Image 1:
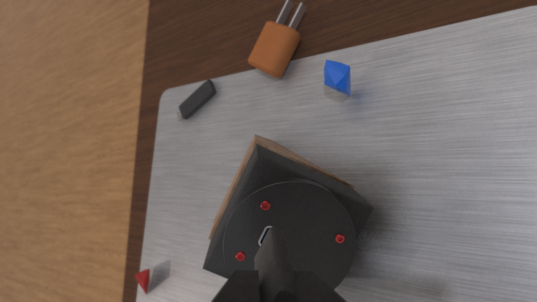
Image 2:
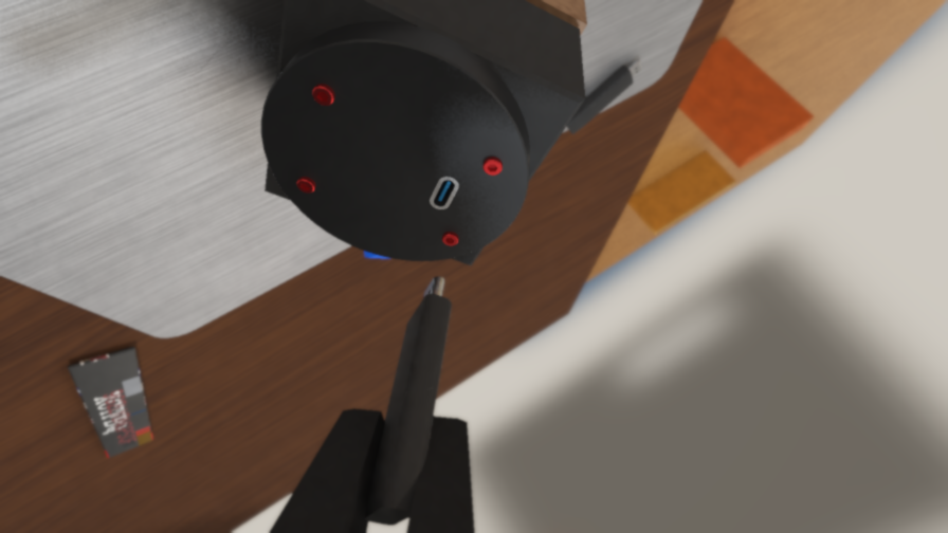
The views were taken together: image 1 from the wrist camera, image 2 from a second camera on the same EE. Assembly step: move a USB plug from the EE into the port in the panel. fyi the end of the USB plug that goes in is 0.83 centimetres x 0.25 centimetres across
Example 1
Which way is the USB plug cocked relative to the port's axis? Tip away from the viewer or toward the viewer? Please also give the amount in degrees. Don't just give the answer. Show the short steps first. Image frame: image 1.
If it were straight, the USB plug would be seen about 24° from end-on
It's seen about 23° from end-on
Its rear end leans 24 - 23 = 1° toward the viewer, so its tip points away from the viewer
So: 1 degree away
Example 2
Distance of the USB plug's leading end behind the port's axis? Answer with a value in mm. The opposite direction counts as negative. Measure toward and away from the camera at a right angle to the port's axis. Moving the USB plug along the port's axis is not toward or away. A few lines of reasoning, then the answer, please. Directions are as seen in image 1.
Image 1: tip at [268, 237], port at [266, 236]
Image 2: tip at [434, 286], port at [444, 193]
Let g be the gap along the axis, d the offset away from image 1's camera, and s the offset to the right in image 1
s ≈ 0.6 mm
In image 1 it looks 0.6 mm out along the axis: 0.41 g + 0.91 d = 0.6
In image 2 it looks 20.1 mm out along the axis: 0.67 g - 0.7 d + 0.26 s = 20.1
Solving: g = 20.7 mm, d = -8.7 mm
So: -8.7
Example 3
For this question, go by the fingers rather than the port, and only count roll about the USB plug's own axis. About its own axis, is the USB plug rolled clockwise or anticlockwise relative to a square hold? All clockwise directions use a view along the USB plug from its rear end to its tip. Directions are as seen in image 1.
Clockwise
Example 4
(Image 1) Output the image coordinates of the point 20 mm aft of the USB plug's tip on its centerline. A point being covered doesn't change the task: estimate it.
[271, 263]
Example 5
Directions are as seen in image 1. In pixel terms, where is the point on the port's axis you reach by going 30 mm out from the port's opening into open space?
[270, 271]
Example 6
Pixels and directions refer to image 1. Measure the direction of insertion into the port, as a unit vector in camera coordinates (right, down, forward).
[-0.05, -0.16, 0.99]
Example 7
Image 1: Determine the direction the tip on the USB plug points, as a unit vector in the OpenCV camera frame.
[-0.05, -0.14, 0.99]
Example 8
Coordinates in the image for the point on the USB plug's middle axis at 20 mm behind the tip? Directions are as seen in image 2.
[417, 368]
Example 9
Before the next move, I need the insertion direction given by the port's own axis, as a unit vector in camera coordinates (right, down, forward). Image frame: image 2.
[0.11, -0.76, 0.65]
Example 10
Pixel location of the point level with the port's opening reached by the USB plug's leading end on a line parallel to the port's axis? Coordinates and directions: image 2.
[448, 220]
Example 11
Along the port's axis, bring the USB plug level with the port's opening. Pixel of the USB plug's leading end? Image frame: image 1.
[265, 217]
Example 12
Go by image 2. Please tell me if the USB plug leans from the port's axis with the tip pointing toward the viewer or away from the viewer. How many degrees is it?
1 degree toward
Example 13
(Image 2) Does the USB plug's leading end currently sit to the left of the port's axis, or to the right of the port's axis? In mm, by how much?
2.3 mm right
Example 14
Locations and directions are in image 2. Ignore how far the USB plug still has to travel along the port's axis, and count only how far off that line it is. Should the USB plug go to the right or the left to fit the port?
It should go to the left.
